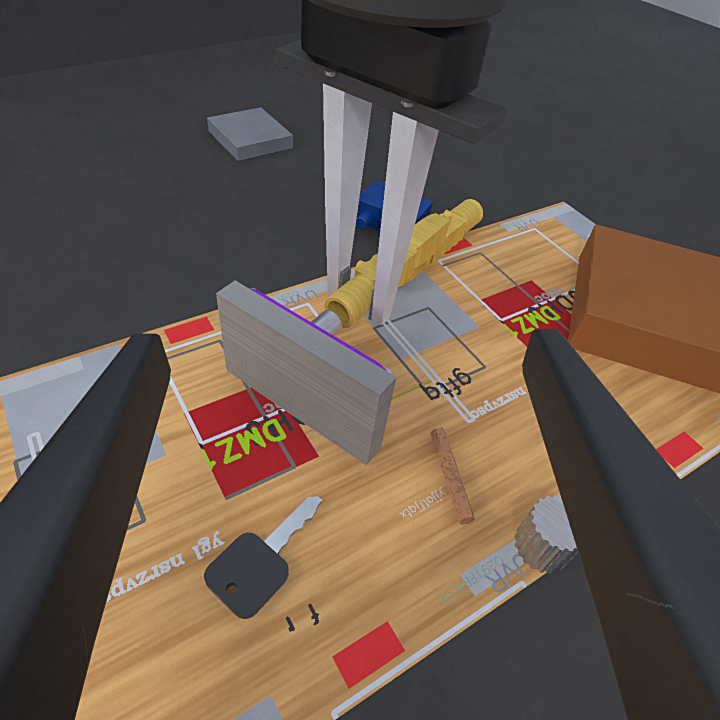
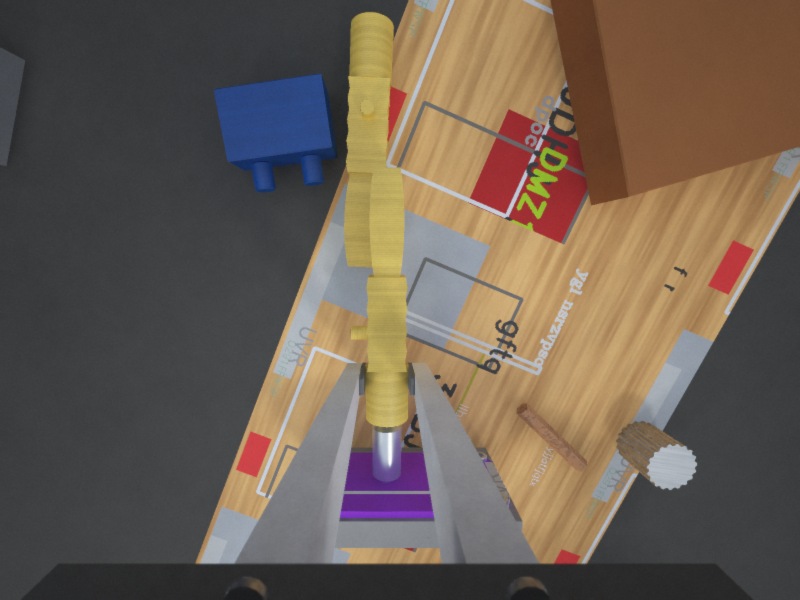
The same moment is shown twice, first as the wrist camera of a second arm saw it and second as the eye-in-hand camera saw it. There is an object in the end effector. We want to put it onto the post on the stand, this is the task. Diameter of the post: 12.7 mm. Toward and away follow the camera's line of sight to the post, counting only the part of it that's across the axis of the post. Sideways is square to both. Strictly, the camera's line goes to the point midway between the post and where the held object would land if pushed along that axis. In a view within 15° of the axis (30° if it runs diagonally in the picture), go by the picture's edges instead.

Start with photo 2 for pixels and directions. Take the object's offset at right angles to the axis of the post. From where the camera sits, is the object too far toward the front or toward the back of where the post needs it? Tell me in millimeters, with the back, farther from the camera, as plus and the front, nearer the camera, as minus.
-2.2 mm
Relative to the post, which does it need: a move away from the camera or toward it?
away
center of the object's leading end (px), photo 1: (338, 312)
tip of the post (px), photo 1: (334, 319)
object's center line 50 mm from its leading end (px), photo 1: (394, 265)
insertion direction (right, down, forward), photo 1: [-0.58, 0.57, -0.58]
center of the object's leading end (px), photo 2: (386, 417)
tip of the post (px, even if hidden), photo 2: (386, 421)
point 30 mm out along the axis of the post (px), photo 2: (386, 354)
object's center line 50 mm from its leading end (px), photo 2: (386, 301)
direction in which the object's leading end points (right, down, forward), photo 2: [0.00, 0.99, 0.15]
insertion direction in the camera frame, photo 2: [0.00, 0.99, 0.15]
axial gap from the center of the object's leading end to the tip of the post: 3.0 mm
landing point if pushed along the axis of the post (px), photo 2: (386, 423)
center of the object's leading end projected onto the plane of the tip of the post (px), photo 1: (334, 316)
